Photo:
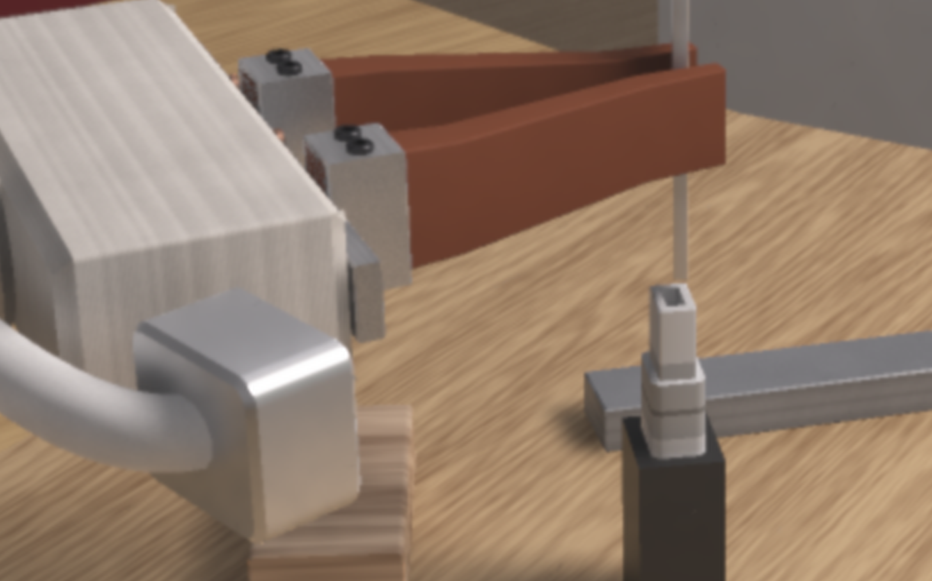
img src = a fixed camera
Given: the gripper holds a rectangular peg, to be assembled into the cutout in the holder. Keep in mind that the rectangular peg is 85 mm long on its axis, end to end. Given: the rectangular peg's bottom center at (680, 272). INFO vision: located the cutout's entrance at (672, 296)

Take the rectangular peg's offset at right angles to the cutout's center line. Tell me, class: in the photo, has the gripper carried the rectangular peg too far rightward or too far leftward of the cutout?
It has carried it too far rightward.
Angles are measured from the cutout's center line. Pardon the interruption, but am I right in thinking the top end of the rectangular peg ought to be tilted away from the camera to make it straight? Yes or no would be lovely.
No
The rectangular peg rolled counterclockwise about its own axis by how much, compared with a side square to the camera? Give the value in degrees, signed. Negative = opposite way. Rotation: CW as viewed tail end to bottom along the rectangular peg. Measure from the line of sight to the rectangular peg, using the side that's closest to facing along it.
0
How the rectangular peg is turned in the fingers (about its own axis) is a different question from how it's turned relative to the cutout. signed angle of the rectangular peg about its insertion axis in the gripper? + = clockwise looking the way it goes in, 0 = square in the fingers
+25°
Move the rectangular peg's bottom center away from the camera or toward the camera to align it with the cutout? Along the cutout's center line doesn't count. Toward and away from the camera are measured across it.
Toward
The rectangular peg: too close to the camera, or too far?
Too far
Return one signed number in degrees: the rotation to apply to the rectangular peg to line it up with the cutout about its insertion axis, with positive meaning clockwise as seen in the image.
-10
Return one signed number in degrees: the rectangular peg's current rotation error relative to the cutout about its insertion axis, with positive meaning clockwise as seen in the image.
10
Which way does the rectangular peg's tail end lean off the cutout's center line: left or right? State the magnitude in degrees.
0°
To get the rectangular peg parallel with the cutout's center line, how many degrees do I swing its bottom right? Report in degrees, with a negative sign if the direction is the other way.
0
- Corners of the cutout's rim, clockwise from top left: (658, 288), (678, 286), (686, 305), (666, 306)
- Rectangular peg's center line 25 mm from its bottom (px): (680, 173)
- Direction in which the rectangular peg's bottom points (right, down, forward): [-0.01, 0.94, 0.35]
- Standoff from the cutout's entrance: 4.9 mm
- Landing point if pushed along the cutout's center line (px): (680, 291)
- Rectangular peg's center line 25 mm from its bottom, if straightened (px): (680, 174)
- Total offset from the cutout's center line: 3.6 mm
